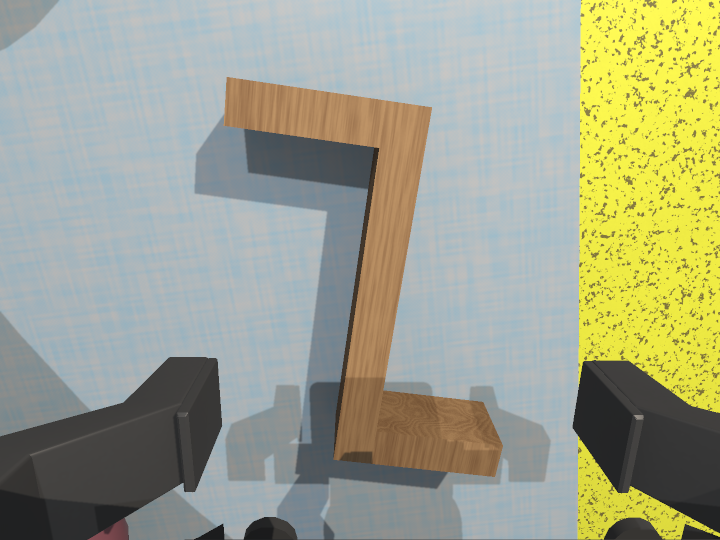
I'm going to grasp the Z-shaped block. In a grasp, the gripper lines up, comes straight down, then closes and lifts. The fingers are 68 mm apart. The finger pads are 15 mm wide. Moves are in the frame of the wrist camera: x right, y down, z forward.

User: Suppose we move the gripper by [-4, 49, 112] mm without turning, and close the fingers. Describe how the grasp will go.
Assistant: A finger hits the Z-shaped block on the way in.

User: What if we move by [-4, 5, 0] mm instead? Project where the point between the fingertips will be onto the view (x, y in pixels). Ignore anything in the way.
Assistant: [379, 419]

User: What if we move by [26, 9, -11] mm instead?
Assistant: [558, 461]

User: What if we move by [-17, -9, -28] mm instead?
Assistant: [289, 377]

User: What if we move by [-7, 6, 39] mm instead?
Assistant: [363, 379]

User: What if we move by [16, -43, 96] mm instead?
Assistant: [423, 218]

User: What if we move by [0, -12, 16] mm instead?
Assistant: [394, 322]

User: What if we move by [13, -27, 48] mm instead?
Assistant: [432, 258]
